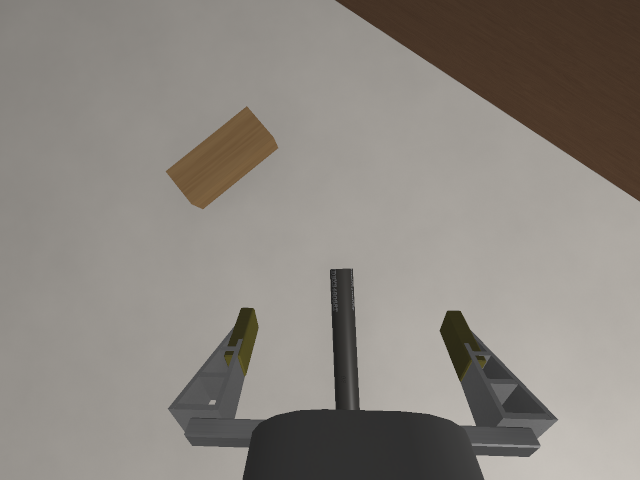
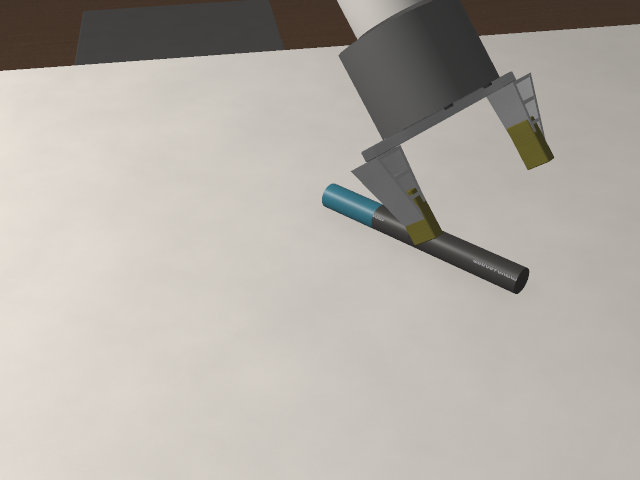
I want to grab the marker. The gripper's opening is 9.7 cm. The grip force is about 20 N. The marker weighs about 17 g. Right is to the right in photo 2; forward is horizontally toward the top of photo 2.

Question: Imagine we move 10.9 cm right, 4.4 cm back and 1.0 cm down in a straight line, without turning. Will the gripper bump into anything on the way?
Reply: No.
